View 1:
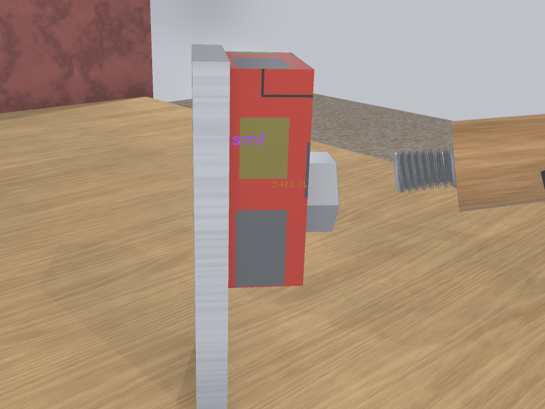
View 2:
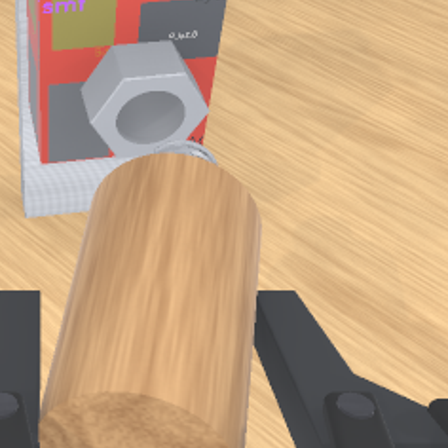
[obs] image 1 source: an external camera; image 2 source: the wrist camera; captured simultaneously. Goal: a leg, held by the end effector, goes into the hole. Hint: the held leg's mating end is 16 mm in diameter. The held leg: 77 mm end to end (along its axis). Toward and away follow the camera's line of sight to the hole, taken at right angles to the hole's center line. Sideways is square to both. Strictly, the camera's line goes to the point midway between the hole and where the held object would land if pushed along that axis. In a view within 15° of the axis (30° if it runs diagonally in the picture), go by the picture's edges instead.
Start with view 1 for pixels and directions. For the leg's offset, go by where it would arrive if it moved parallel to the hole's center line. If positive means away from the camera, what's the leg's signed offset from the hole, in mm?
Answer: -2 mm

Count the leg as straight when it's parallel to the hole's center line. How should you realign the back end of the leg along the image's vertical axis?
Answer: Tilt it down

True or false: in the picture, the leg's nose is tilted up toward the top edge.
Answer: False

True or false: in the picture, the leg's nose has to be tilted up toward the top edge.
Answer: True

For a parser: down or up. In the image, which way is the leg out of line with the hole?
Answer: up

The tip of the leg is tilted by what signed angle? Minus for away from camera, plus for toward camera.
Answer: -25°

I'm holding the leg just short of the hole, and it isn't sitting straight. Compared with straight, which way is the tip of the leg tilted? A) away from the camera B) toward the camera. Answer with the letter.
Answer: A
